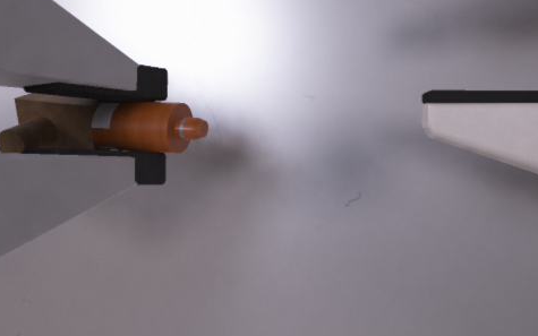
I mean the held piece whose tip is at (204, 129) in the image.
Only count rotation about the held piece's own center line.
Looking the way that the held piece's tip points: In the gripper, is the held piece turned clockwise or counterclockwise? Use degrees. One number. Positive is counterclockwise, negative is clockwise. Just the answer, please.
-17.7

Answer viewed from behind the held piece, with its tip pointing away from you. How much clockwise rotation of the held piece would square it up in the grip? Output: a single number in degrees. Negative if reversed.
-17.7
